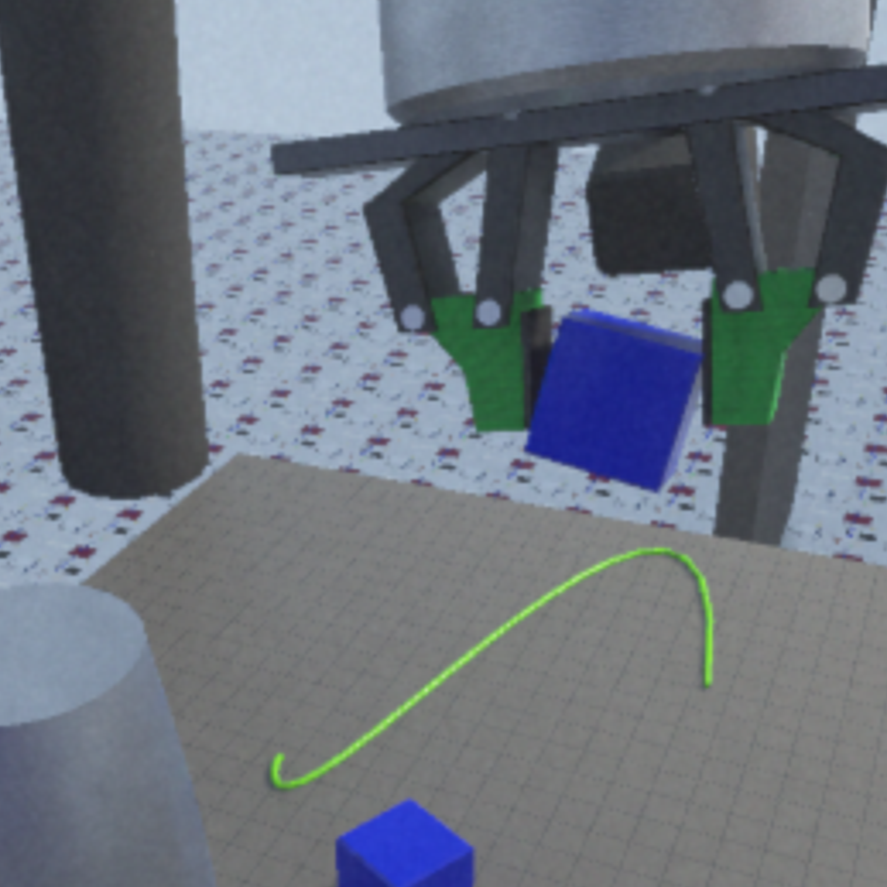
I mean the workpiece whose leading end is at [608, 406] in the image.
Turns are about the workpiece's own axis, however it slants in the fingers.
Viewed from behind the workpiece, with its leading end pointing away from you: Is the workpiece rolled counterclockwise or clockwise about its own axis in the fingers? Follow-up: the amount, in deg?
Counterclockwise, 18°
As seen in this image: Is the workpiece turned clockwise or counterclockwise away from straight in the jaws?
Clockwise
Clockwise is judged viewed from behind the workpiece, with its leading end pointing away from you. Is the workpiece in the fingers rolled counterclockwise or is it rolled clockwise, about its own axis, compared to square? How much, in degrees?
Counterclockwise, 18°
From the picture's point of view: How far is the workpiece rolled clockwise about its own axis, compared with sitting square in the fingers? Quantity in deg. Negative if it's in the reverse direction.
+18
